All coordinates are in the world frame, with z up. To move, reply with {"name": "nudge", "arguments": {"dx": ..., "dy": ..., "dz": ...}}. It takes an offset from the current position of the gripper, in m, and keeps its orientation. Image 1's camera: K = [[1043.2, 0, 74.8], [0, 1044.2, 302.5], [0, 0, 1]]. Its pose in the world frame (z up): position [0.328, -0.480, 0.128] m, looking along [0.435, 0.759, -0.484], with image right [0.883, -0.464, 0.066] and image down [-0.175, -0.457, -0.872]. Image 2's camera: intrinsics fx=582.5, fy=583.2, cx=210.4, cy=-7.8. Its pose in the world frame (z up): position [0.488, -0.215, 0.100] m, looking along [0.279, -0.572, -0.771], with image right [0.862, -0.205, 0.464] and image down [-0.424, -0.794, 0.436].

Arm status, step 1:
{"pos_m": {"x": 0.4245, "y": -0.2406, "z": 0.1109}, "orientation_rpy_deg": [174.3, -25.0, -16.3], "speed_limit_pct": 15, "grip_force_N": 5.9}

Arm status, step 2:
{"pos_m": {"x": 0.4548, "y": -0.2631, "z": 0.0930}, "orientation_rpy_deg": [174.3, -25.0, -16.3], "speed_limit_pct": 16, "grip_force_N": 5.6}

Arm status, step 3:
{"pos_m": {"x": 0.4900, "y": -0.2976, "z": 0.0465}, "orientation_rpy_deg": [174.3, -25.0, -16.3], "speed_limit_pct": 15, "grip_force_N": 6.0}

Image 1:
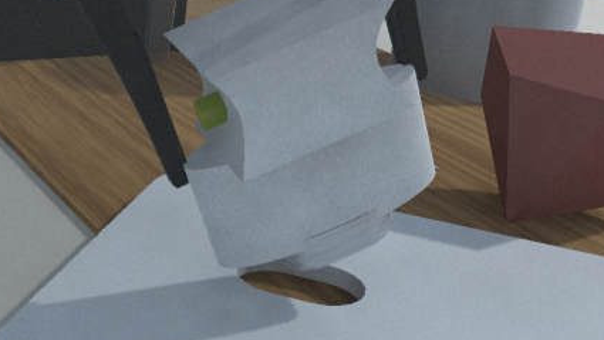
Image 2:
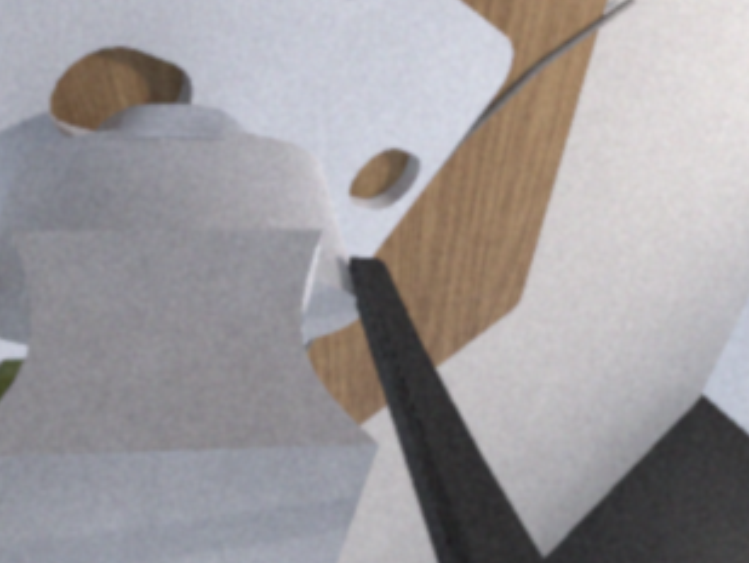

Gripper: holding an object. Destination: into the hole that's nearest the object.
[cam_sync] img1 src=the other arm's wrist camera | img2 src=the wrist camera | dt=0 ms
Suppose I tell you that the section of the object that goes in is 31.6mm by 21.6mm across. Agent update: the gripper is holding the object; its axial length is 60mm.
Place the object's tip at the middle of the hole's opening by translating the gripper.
{"name": "nudge", "arguments": {"dx": -0.0037, "dy": 0.0043, "dz": -0.0130}}

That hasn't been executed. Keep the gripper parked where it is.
{"name": "nudge", "arguments": {"dx": 0.0000, "dy": 0.0000, "dz": 0.0000}}
